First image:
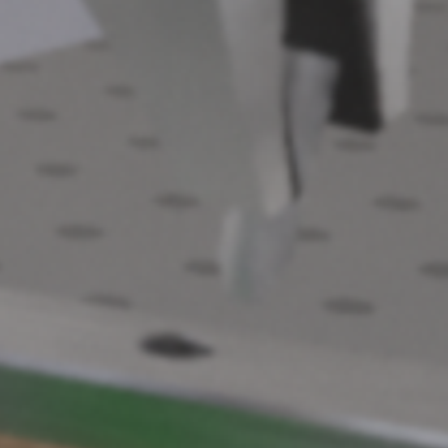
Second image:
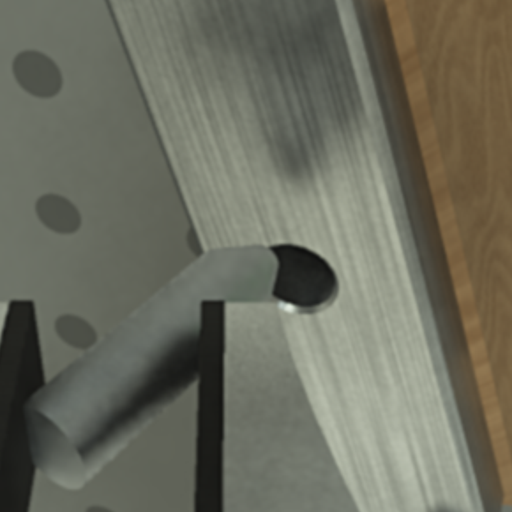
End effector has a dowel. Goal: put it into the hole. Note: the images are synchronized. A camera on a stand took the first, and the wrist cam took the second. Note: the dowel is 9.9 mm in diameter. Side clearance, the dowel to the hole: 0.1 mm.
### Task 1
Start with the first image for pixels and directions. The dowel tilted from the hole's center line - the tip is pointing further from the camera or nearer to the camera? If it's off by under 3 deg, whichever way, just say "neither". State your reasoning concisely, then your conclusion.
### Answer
If it were straight, the dowel would be seen about 72° from end-on
It's seen about 88° from end-on
Its back end leans 88 - 72 = 16° further from the camera, so its tip points nearer to the camera
Answer: nearer
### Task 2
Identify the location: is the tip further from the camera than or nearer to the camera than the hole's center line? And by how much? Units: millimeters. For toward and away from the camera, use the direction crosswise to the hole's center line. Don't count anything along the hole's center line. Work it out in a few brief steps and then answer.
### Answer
The first image: tip at [241, 304], hole at [176, 345]
The second image: tip at [264, 258], hole at [294, 279]
Let g be the gap along the axis, d the offset away from the first image's camera, and s the offset to the right in the first image
s ≈ 8.6 mm
In the first image it looks 6.2 mm out along the axis: 0.95 g + 0.32 d = 6.2
In the second image it looks -4.2 mm across the axis (right is positive): -0.6 d - 0.8 s = -4.2
Solving: g = 8.0 mm, d = -4.5 mm
Answer: nearer, 4.5 mm
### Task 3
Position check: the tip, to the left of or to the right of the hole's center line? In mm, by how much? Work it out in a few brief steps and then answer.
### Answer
Tip at [241, 304], hole at [176, 345]
Gap along the axis ≈ 8.1 mm
Pushed straight in, it lands at [239, 360]
Its miss has a component of 63.3 px to the right
Scale that way ≈ 7.35 px/mm
Offset = 63.3 / 7.35 = 8.6 mm
Answer: right, 8.6 mm
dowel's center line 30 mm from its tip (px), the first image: [294, 91]
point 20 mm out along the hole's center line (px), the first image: [182, 208]
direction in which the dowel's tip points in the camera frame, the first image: [-0.24, 0.97, -0.01]
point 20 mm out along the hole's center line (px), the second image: [246, 391]
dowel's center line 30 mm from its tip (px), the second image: [85, 415]
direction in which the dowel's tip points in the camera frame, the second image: [0.61, -0.49, 0.62]
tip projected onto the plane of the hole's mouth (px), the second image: [284, 217]
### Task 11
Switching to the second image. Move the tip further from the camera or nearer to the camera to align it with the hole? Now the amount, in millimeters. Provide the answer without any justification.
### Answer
further, 8.7 mm
